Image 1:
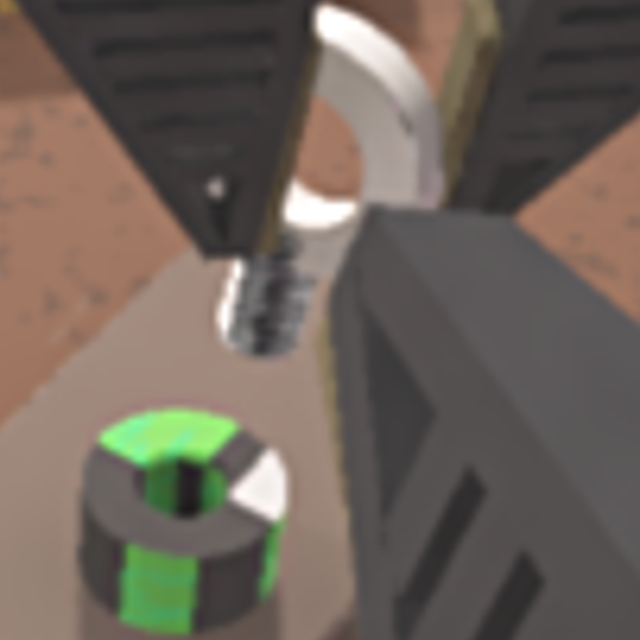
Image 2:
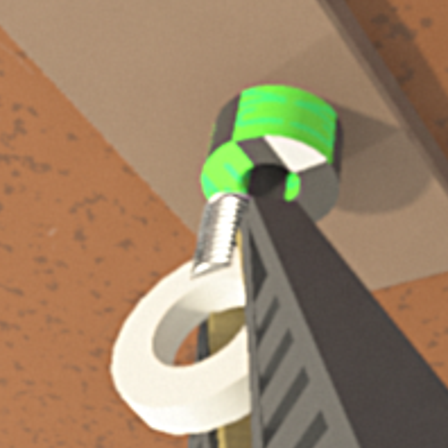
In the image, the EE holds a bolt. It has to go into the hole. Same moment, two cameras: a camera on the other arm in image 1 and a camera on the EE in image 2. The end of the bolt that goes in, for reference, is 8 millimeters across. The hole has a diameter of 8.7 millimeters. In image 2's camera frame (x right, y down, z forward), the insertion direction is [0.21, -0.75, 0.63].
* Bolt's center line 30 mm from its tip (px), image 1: [333, 79]
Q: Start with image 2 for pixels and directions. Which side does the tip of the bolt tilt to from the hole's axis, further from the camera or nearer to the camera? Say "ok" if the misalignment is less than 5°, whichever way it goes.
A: Further
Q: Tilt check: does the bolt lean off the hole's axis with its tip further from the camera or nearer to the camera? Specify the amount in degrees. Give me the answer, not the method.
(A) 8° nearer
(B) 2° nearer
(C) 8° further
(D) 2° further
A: C
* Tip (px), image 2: [233, 212]
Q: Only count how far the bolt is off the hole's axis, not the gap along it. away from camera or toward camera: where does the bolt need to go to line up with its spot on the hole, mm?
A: away from camera, 8.2 mm
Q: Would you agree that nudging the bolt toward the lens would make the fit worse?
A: Yes
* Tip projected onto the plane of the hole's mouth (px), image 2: [246, 142]
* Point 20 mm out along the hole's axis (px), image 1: [198, 332]
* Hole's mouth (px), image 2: [269, 186]
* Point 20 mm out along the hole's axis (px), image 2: [253, 290]
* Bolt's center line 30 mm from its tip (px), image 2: [202, 383]
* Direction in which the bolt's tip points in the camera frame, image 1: [-0.12, 0.68, 0.72]
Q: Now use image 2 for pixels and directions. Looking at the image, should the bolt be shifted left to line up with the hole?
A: No
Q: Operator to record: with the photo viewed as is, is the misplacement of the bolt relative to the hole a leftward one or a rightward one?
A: Leftward
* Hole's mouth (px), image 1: [183, 483]
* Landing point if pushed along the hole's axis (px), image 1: [246, 438]
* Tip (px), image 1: [258, 336]
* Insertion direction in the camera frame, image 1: [0.01, 0.67, 0.74]
